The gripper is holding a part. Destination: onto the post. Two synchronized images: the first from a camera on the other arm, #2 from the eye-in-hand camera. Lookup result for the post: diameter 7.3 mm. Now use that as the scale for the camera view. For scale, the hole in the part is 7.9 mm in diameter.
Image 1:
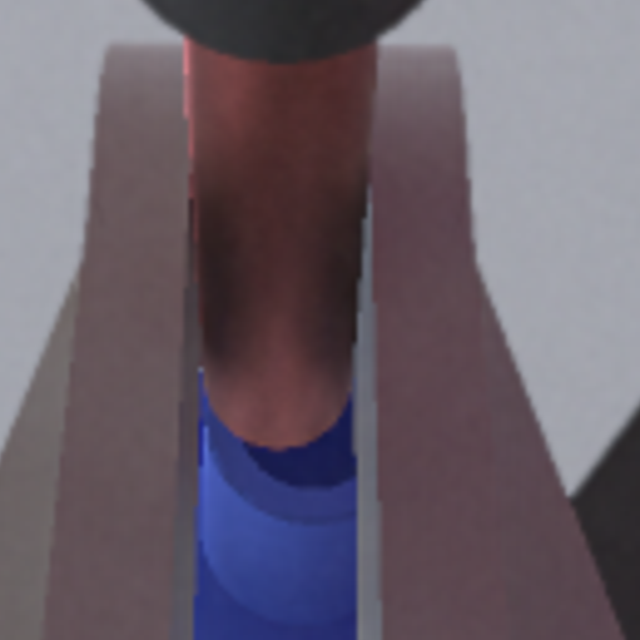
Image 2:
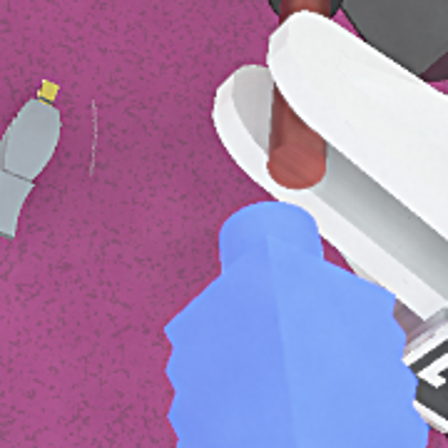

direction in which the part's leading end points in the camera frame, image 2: [-0.11, -0.69, 0.71]
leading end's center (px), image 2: (268, 234)

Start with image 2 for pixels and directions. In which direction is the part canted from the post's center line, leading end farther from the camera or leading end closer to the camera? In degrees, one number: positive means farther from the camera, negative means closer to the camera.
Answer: -5

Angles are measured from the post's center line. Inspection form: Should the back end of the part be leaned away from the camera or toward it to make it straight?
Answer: The back end should be leaned 5° toward the camera.
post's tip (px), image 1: (278, 369)
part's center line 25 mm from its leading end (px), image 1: (289, 639)
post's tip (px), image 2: (296, 167)
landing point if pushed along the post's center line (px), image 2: (273, 166)
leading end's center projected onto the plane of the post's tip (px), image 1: (314, 326)
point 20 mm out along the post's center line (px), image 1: (276, 505)
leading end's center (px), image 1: (310, 417)
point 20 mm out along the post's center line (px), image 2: (290, 283)

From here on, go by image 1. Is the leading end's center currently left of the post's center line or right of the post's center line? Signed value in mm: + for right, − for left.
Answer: 1.7

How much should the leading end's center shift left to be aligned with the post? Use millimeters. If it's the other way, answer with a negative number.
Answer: 1.7
